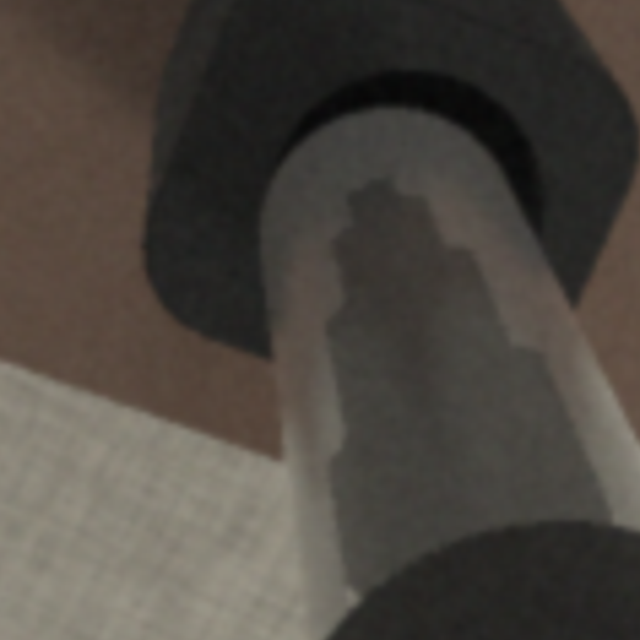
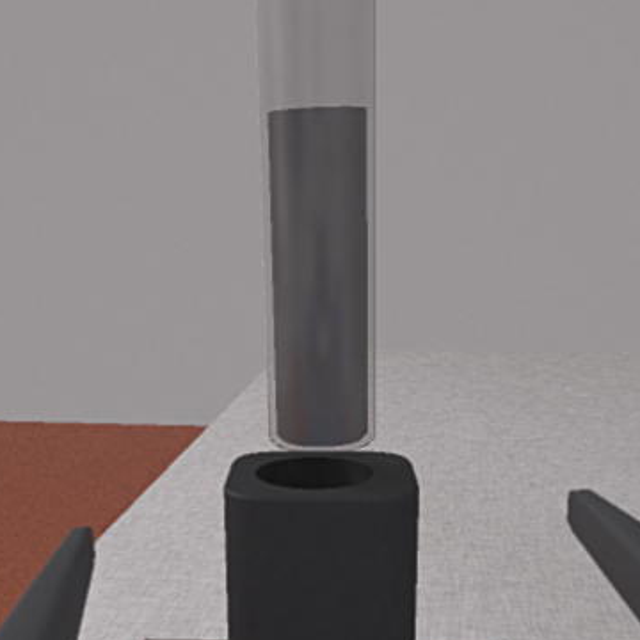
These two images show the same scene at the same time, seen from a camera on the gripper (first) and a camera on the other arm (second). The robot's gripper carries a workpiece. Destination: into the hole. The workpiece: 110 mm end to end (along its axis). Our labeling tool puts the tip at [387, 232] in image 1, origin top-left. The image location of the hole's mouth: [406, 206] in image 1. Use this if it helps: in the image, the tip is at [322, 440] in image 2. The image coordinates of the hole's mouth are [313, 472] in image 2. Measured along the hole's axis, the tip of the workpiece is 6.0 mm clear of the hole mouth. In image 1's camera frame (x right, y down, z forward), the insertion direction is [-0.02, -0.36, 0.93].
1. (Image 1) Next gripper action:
Shift the workpiece 2.0 mm right. Then guide it straight in.

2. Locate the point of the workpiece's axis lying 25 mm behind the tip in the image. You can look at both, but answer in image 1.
[414, 322]

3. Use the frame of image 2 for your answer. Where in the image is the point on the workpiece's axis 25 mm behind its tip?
[320, 312]

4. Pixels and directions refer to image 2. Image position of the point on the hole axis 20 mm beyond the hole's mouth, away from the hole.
[313, 371]

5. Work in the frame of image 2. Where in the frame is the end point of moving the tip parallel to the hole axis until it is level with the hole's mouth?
[322, 470]

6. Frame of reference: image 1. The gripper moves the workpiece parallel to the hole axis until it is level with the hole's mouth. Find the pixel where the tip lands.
[382, 213]

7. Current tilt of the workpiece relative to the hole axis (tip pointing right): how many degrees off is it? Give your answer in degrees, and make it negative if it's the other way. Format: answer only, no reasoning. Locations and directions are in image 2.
1
